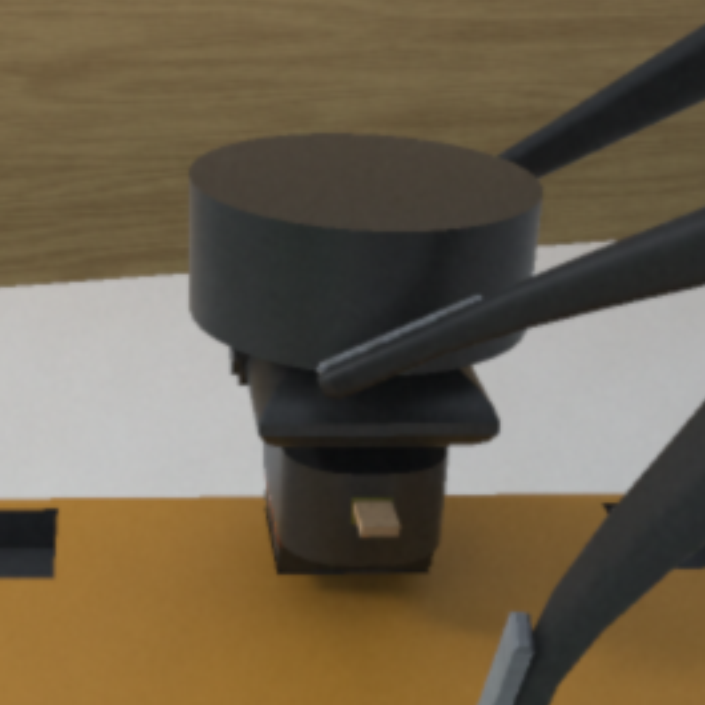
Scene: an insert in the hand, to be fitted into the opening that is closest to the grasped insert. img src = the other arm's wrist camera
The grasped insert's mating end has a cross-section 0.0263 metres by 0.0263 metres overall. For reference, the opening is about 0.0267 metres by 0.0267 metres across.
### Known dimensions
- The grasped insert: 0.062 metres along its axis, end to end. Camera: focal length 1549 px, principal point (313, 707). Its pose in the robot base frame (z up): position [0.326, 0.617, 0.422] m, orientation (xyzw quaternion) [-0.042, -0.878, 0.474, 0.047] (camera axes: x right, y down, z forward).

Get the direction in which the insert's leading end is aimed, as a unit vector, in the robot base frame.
[0.00, 0.00, -1.00]
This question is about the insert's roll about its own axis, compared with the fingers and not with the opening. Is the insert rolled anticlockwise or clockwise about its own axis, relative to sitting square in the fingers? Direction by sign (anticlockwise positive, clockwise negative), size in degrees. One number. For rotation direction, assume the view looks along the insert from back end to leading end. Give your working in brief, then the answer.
Across its leading end, its midline runs from (274, 538) to (415, 536)
Square in the fingers, that would run from (274, 533) to (416, 541)
So it's rolled about 9° anticlockwise
Answer: 9
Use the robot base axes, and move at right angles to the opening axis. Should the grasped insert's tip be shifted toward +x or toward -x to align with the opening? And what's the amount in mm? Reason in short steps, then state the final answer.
Move to the right ≈ -0.2 mm, along [-0.99, 0.16, 0.00]
Move away from the viewer ≈ 5.2 mm, along [-0.16, -0.99, 0.00]
x: -0.2 × -0.99 + 5.2 × -0.16 = -0.6 mm
Answer: -x, 0.6 mm
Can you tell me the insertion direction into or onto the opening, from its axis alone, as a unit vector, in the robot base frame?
[0.00, 0.00, -1.00]
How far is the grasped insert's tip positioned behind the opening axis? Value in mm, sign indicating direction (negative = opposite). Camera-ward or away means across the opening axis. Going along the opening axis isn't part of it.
-5.2
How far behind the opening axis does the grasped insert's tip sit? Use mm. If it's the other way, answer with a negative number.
-5.2
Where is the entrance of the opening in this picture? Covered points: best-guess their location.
(344, 538)
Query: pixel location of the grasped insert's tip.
(345, 537)
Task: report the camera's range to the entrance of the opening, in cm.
28.1 cm
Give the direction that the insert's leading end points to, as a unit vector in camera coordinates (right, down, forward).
[-0.04, 0.84, 0.54]
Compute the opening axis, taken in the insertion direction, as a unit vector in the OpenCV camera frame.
[-0.04, 0.84, 0.55]
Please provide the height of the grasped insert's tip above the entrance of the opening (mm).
2.9 mm
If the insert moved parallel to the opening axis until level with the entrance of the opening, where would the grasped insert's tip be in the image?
(344, 551)
